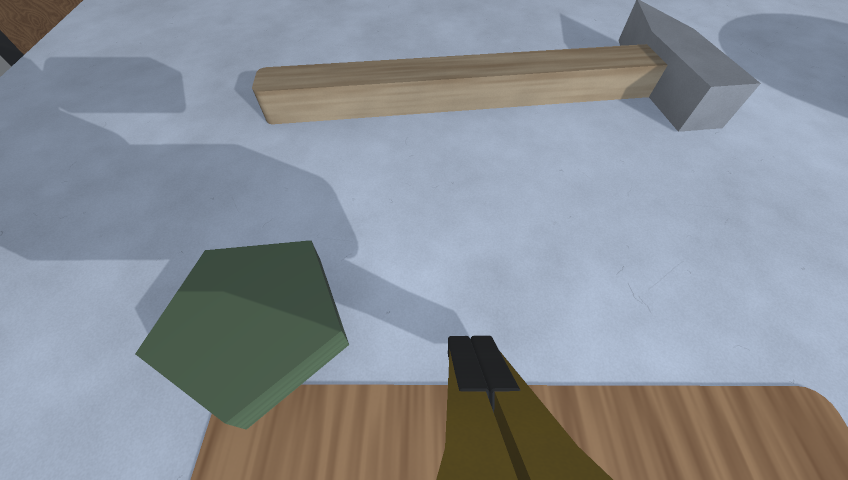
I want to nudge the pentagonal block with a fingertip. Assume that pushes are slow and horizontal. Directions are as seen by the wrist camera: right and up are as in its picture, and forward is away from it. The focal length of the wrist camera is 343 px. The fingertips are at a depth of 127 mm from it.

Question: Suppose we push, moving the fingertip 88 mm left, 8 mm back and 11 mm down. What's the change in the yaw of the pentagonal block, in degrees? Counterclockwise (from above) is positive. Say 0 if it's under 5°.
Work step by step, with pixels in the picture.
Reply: The push goes from (470, 345) to (219, 383).
In the picture, it goes mostly left.
The center of mass is at (254, 319).
The push's line passes below the center of mass.
Pushing left, below the center of mass, turns it clockwise.
Answer: -28
